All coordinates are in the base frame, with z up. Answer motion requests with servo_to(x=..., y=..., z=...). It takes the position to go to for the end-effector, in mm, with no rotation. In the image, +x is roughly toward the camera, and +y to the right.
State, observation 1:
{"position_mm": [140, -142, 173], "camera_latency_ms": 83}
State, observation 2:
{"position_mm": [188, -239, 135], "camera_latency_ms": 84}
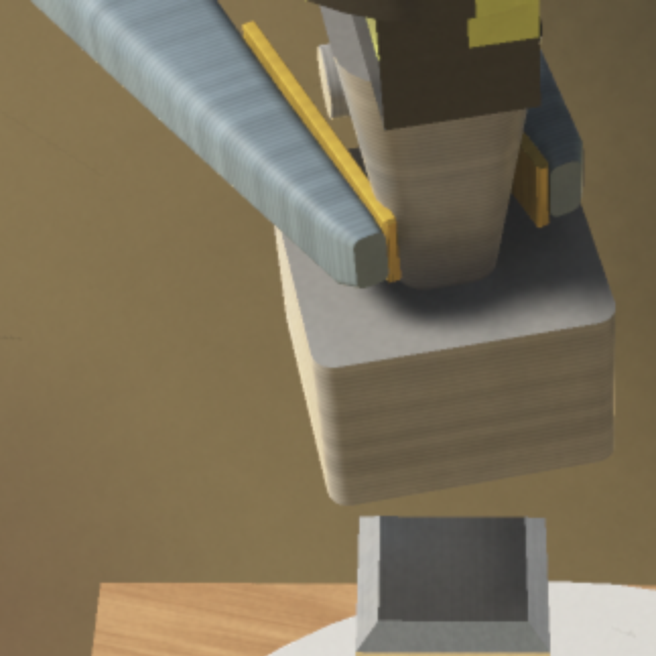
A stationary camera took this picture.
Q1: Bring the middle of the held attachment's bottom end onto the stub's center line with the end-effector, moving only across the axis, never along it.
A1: servo_to(x=196, y=-238, z=135)
